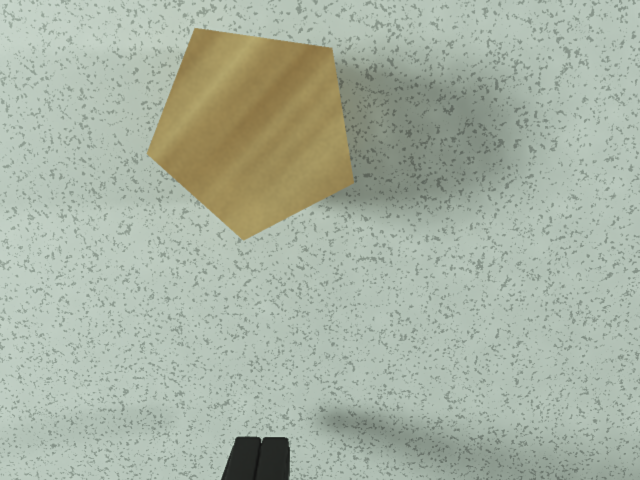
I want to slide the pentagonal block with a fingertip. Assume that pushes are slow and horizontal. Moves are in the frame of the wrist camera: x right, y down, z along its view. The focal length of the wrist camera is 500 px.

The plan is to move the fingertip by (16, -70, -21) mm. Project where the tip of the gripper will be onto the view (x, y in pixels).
(333, 136)

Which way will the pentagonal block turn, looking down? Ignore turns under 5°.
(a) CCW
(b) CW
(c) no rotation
a

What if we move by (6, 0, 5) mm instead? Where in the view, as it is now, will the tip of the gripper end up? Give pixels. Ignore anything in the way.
(287, 438)

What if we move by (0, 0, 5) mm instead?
(264, 439)

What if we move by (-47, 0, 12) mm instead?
(91, 427)
